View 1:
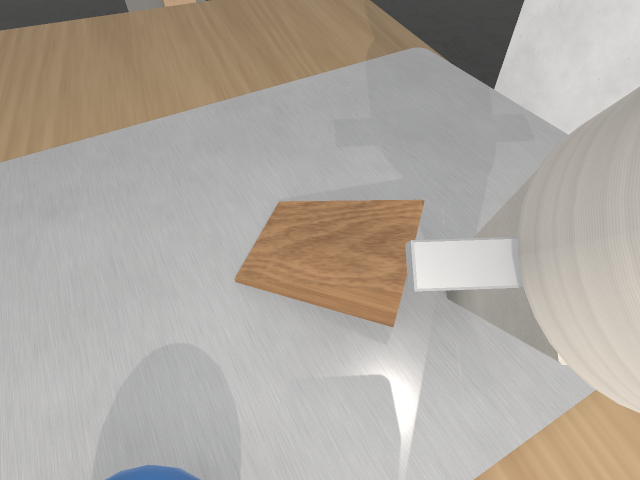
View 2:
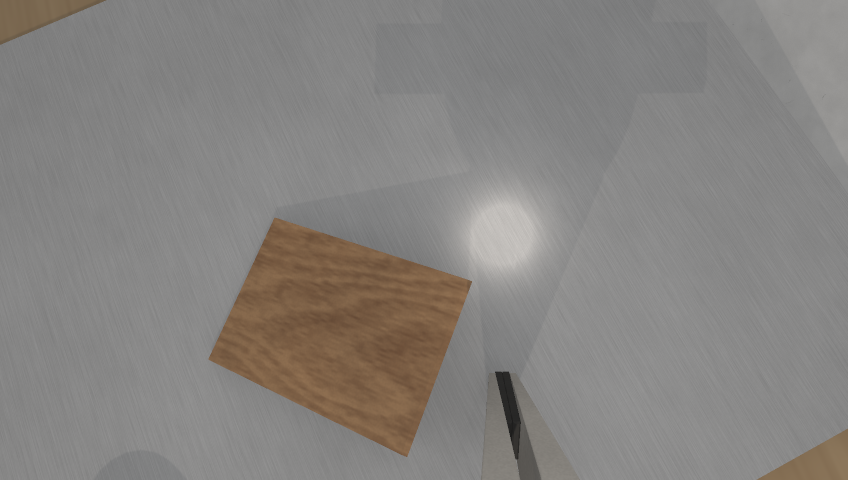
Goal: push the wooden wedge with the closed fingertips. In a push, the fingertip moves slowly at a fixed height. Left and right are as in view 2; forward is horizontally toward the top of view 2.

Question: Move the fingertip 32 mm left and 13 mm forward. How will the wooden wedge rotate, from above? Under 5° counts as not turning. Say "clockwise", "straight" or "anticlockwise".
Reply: straight

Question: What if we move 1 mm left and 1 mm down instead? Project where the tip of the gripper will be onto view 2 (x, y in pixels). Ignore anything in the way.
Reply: [499, 387]

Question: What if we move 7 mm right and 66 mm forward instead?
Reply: [511, 213]
